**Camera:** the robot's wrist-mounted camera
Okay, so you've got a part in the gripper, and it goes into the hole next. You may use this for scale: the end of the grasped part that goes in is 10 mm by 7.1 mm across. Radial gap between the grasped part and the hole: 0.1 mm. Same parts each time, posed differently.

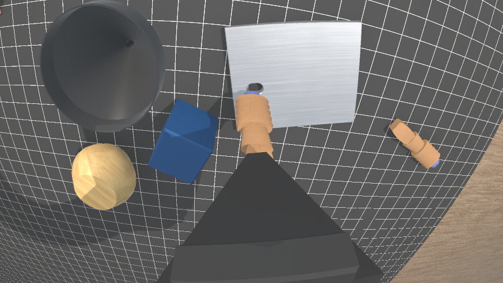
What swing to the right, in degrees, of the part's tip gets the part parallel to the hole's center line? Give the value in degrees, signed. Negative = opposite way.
1
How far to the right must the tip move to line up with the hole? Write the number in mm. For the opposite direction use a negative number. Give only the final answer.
2.5
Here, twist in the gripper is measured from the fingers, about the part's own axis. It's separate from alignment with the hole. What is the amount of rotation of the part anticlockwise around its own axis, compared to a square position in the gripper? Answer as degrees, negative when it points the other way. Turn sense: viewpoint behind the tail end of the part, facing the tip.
-10
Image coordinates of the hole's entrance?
[254, 89]

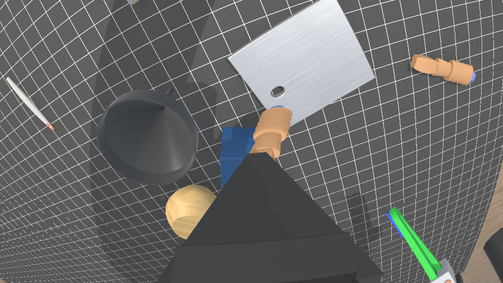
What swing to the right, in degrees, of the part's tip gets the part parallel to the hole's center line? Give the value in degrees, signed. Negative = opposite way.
-13
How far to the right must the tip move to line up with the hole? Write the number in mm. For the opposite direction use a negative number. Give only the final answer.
3.1
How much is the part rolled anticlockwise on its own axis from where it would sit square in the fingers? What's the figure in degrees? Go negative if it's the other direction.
11
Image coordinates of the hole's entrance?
[277, 92]

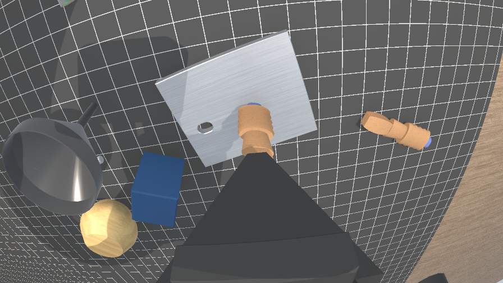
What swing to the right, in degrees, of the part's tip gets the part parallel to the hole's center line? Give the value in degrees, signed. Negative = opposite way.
-2
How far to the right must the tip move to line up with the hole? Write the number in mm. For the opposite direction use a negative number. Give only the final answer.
-30.6
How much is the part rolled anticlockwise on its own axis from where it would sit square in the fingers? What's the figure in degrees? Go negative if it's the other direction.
-12
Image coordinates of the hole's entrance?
[205, 128]

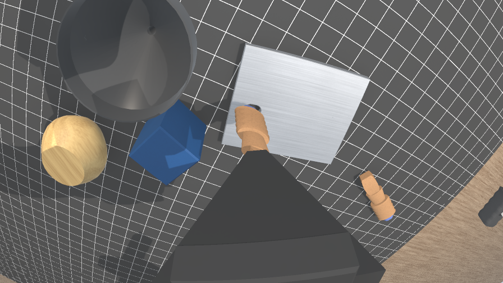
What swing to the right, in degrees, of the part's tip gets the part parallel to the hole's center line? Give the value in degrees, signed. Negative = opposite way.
3
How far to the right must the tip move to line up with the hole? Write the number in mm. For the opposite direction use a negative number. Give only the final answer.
2.4
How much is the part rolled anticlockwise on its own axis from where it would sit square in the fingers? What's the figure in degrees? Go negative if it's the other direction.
-32
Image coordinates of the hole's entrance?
[252, 110]

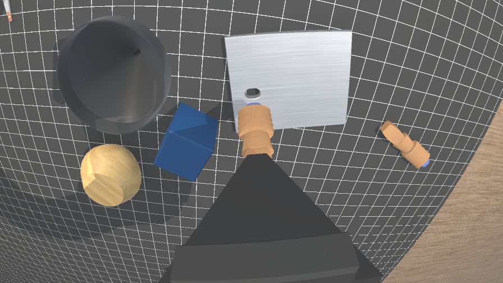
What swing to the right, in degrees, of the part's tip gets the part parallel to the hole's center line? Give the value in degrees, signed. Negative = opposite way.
0
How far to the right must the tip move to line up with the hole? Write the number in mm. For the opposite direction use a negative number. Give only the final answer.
0.0
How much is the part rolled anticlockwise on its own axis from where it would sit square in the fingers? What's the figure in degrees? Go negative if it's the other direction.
0
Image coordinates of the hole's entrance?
[252, 93]
